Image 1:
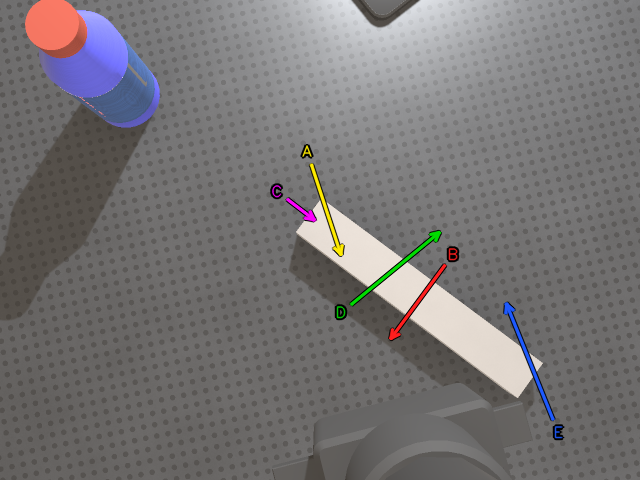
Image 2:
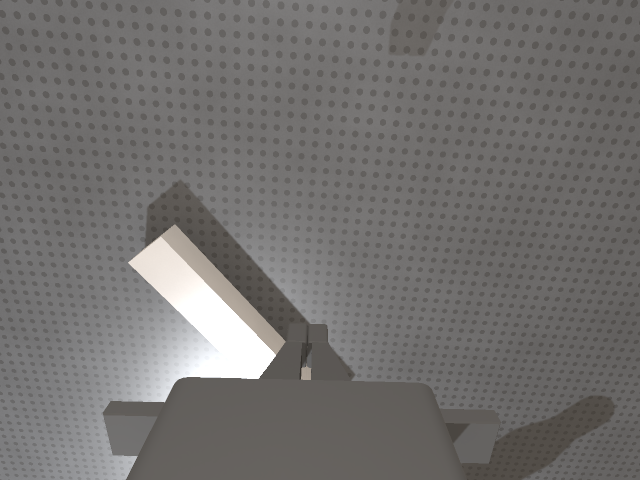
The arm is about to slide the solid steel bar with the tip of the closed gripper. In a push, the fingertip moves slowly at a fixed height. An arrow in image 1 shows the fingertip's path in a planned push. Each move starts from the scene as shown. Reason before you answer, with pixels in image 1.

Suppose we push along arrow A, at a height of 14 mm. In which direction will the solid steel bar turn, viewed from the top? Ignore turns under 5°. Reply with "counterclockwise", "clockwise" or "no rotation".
Center of mass: (415, 296)
Path: (311, 164) to (340, 254)
Looking along the push, its line passes 43 mm right of the center of mass.
Pushing on the right turns it counterclockwise.
Answer: counterclockwise

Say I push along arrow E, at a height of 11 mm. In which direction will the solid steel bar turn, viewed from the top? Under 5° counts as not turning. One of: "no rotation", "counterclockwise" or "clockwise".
Center of mass: (415, 296)
Path: (552, 419) to (506, 304)
Looking along the push, its line passes 61 mm right of the center of mass.
Pushing on the right turns it counterclockwise.
Answer: counterclockwise
